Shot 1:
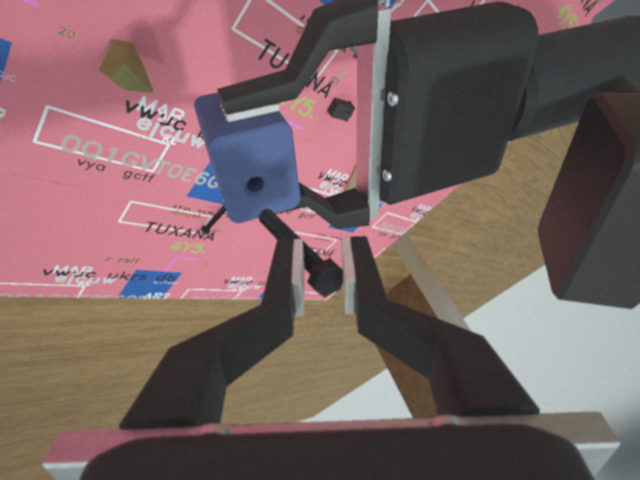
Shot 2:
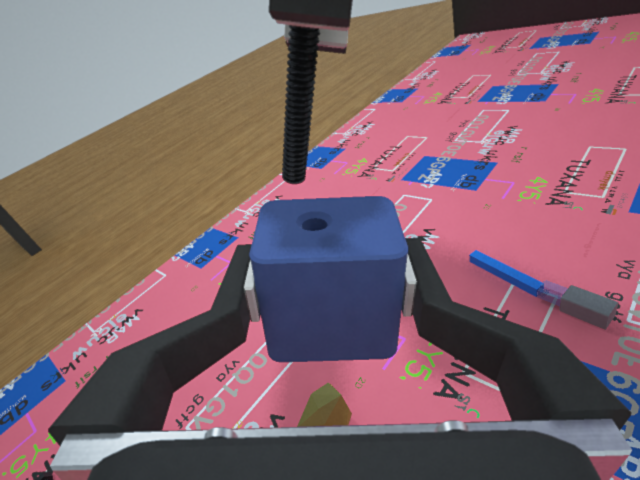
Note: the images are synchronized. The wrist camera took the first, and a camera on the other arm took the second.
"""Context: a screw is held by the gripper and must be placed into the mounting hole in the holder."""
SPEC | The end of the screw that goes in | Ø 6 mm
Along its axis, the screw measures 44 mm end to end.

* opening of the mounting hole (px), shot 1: (256, 186)
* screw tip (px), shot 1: (265, 215)
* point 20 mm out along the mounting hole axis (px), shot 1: (271, 219)
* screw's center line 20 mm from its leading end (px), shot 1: (291, 241)
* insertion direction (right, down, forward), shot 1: [-0.36, -0.63, 0.68]
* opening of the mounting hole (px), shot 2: (314, 220)
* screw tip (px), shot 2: (293, 177)
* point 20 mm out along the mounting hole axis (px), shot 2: (309, 148)
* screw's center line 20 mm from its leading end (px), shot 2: (299, 100)
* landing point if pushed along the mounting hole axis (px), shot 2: (297, 220)
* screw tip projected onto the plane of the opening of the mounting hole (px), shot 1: (256, 196)
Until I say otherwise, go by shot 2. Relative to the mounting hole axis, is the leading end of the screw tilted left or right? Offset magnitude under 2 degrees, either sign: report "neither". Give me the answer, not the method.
left
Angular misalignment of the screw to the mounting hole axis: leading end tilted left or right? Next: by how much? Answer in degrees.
7.9 degrees left
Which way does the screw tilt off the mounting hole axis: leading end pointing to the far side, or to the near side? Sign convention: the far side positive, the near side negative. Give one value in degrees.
+10.9
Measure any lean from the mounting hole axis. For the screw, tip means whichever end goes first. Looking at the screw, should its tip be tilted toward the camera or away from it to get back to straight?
toward
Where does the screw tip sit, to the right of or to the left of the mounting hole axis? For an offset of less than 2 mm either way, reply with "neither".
left
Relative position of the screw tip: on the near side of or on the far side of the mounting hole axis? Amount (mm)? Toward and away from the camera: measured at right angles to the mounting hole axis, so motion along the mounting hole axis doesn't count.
0.9 mm to the far side
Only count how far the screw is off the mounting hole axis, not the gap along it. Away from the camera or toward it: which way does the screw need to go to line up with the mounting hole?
toward
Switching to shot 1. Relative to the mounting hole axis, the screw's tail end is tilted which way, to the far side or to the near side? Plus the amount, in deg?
6.7 degrees to the near side
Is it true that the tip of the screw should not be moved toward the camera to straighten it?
No
